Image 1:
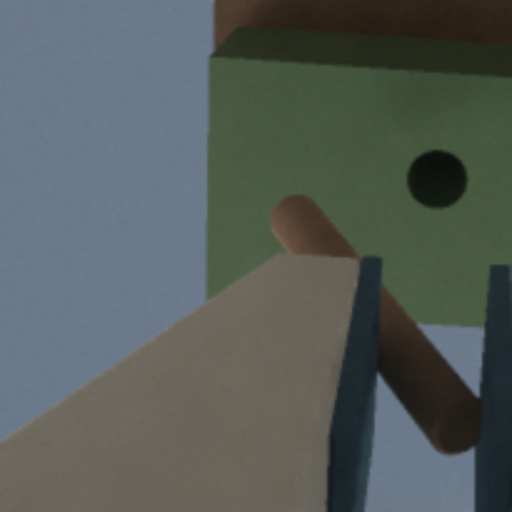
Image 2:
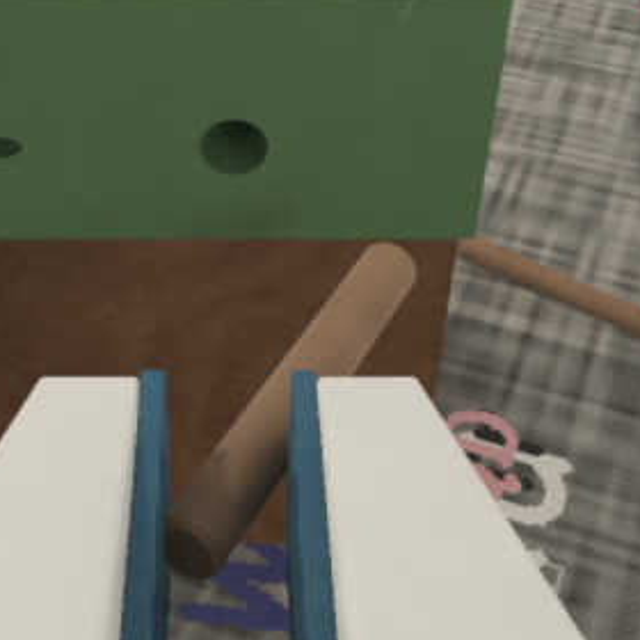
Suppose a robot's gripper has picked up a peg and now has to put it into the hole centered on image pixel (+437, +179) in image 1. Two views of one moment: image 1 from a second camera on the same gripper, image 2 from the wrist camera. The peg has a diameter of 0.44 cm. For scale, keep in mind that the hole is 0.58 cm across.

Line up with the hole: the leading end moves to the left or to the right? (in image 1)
right
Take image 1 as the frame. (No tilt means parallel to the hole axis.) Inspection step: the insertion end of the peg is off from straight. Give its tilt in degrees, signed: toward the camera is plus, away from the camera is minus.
4°
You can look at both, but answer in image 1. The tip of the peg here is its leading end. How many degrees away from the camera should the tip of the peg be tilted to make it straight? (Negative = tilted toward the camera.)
4°
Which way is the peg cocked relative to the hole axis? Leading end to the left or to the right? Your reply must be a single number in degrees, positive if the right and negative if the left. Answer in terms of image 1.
-27
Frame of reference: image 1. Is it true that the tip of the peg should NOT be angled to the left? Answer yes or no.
yes
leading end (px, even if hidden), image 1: (292, 215)
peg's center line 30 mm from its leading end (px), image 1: (439, 402)
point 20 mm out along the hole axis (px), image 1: (432, 245)
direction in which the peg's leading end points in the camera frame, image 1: [-0.43, -0.44, 0.79]
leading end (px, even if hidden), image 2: (390, 265)
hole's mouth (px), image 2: (233, 147)
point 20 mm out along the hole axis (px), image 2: (234, 309)
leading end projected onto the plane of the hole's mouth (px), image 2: (374, 148)
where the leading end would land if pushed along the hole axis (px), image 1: (311, 169)
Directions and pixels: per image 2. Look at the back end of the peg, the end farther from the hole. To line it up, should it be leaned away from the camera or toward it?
Away
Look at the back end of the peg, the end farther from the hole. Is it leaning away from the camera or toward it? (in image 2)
Toward it
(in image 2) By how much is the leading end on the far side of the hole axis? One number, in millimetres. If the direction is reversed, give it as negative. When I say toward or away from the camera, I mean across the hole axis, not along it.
+1
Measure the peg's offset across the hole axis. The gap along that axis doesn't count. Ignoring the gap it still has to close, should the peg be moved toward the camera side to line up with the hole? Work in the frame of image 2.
Yes
